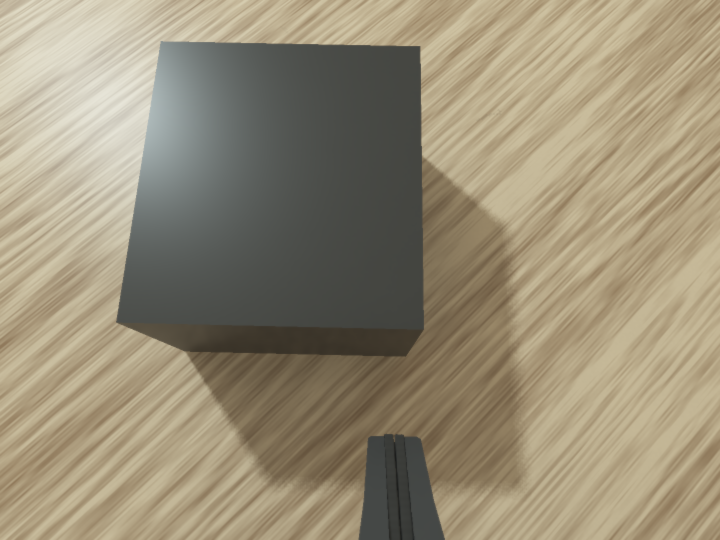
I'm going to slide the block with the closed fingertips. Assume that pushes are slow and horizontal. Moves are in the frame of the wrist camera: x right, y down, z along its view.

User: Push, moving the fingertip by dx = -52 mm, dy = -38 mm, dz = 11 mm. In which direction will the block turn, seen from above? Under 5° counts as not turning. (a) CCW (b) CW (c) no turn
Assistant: b

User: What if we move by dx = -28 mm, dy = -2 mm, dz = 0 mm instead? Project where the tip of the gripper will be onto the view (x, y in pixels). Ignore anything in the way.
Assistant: (242, 439)

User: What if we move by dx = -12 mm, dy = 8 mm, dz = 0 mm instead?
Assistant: (330, 495)
